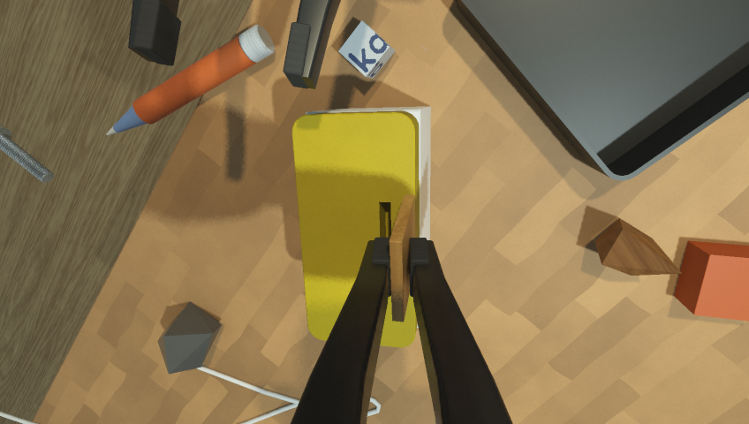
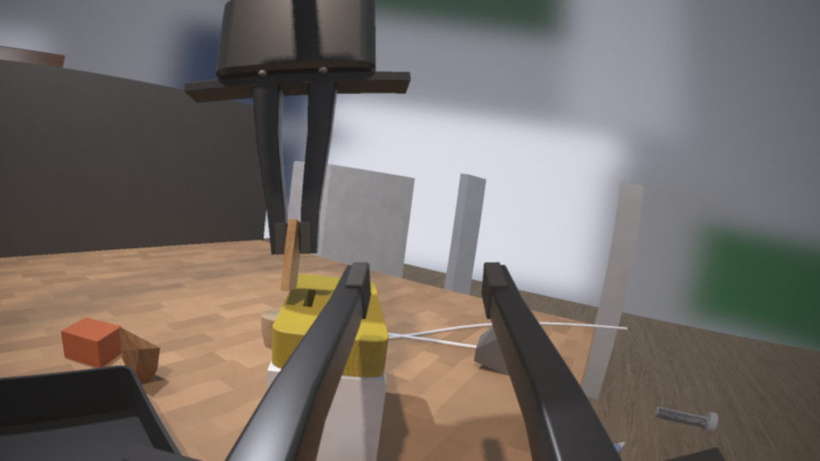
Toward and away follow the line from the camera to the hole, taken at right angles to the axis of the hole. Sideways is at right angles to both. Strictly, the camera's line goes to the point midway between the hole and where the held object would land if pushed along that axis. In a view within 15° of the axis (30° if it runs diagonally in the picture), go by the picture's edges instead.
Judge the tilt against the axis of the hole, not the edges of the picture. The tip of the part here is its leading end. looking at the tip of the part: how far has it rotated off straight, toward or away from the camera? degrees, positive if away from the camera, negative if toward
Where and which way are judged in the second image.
-11°
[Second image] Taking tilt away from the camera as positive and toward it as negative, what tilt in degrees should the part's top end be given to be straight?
-11°
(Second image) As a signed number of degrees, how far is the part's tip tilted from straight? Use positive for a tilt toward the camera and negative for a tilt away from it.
+11°
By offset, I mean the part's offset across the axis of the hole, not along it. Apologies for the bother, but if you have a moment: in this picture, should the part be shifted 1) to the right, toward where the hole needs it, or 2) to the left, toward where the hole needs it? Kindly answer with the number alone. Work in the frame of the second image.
1
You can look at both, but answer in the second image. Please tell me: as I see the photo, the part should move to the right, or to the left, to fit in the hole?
To the right
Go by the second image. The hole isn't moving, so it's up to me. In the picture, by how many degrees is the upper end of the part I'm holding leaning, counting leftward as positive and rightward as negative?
-2°
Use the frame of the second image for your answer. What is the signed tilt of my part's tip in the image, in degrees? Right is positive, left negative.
-2°
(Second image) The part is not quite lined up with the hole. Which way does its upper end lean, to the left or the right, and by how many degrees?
To the right, 2°
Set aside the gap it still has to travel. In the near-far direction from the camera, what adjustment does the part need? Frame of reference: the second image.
Move it farther from the camera.
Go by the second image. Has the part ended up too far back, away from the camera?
No
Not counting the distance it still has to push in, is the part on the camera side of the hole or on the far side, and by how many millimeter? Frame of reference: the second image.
On the camera side, 5.3 mm.
